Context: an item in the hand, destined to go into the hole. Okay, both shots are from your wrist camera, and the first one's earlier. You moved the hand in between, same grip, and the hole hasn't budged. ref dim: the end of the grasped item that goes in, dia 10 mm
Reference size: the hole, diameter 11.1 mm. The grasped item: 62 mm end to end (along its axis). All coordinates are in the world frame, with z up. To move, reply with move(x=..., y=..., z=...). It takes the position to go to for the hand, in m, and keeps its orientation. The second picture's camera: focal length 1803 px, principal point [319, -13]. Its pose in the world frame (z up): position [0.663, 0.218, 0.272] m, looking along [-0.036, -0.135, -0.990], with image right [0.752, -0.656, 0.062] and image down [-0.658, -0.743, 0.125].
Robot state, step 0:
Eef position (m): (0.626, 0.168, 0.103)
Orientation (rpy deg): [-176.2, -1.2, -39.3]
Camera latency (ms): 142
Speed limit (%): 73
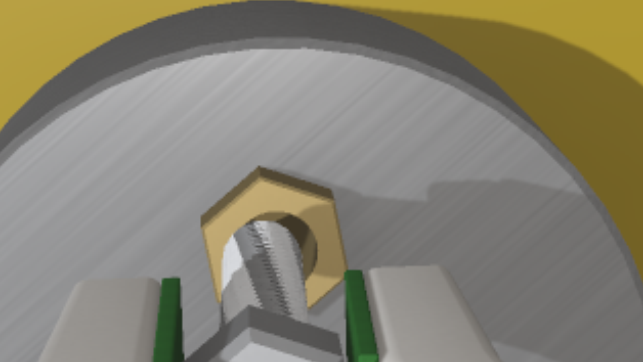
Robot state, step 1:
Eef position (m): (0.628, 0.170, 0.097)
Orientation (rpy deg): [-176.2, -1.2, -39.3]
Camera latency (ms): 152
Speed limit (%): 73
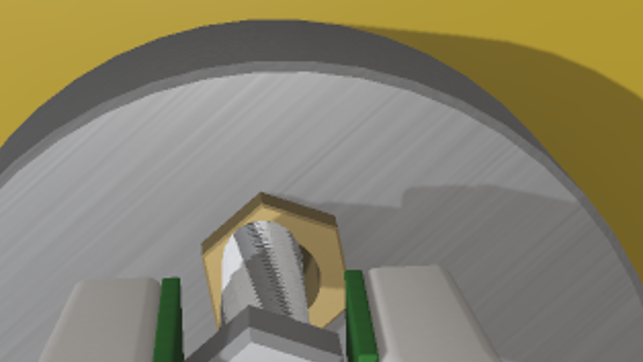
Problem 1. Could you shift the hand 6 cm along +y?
move(x=0.628, y=0.230, z=0.097)
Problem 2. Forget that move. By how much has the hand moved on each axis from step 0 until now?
(0.002, 0.002, -0.006)
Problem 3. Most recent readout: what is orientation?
[-176.2, -1.2, -39.3]
